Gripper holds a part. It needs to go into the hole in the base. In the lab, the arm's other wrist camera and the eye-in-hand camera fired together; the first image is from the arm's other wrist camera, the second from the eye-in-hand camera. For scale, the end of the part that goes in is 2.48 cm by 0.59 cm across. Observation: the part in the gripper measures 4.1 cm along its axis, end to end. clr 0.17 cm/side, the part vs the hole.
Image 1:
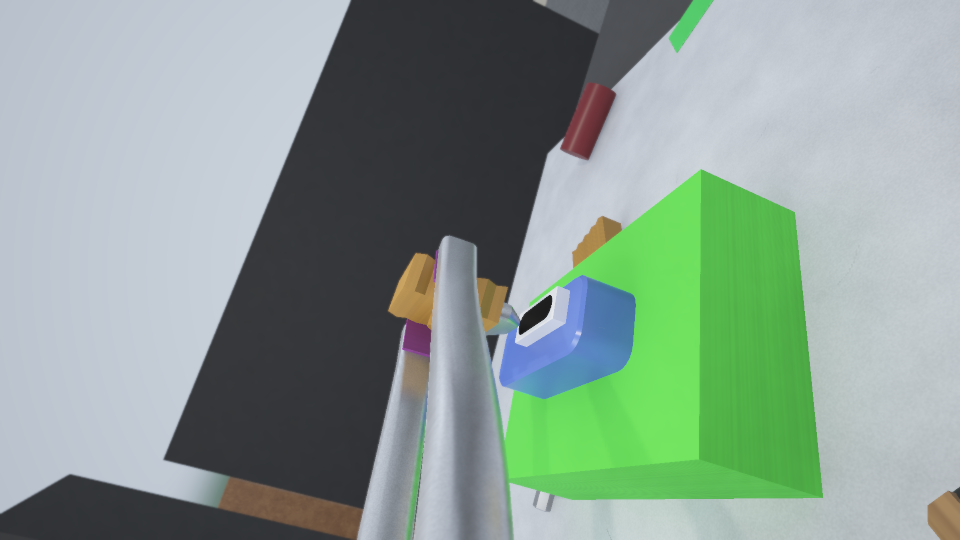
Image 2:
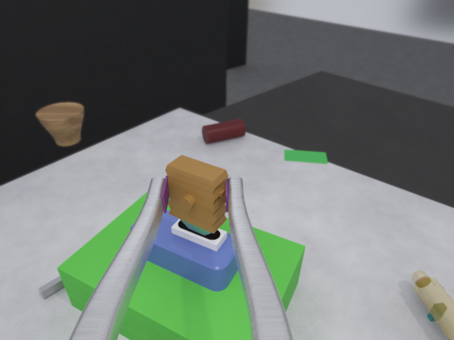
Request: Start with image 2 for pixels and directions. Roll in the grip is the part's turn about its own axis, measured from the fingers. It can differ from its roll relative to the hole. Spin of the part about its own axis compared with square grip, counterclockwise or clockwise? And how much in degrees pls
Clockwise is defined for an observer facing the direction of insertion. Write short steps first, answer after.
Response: Across its tip, its midline runs from (188, 226) to (207, 234)
Square in the fingers, that would run from (186, 230) to (208, 230)
So it's rolled about 31° clockwise
So: Clockwise, 31 degrees

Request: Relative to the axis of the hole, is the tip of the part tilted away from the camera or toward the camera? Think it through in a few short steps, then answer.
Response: If it were straight, the part would be seen about 46° from end-on
It's seen about 48° from end-on
Its rear end leans 48 - 46 = 2° away from the camera, so its tip points toward the camera
So: Toward

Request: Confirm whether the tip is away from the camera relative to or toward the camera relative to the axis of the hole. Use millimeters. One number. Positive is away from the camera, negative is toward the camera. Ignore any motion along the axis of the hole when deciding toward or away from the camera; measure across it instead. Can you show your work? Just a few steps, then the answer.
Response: Image 2: tip at (197, 230), hole at (198, 228)
Image 1: tip at (512, 326), hole at (534, 315)
Let g be the gap along the axis, d the offset away from image 2's camera, and s the offset to the right in image 2
s ≈ -0.7 mm
In image 2 it looks -0.7 mm out along the axis: 0.72 g + 0.69 d = -0.7
In image 1 it looks 5.8 mm out along the axis: 0.94 g + 0.29 d - 0.17 s = 5.8
Solving: g = 9.4 mm, d = -10.8 mm
So: -10.8

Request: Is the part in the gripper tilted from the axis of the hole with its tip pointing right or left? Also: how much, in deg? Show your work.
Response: Tip at (197, 230)
30 mm back along its center line: (196, 186)
If it were straight, that would be at (195, 187)
The difference has a component of 1.2 px right
At about 1.97 px/mm, that's 1.2 / 1.97 = 0.6 mm
Its rear end leans asin(0.6 / 30) = 1° that way, so its tip points left
So: Left, 1 degree
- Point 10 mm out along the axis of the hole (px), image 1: (509, 307)
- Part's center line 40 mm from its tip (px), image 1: (405, 285)
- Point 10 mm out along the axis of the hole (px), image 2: (198, 216)
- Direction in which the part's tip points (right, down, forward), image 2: [-0.03, 0.85, 0.53]
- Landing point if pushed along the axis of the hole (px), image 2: (198, 242)
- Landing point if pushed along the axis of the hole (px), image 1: (536, 335)
